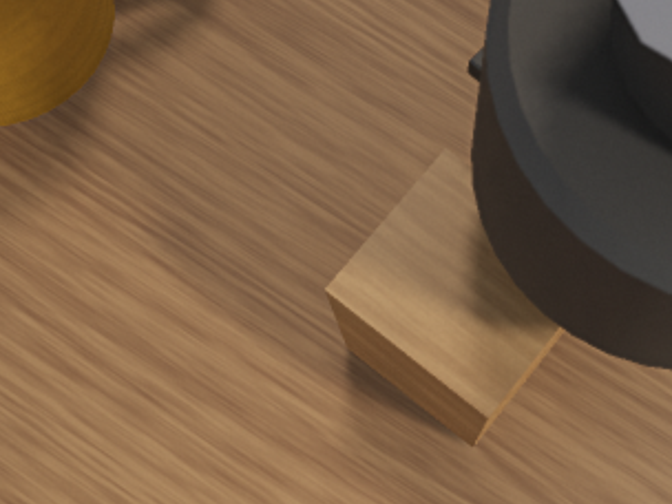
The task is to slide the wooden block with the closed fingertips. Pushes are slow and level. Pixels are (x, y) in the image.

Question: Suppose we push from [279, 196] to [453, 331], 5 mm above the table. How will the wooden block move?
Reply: It slides along with almost no turn.
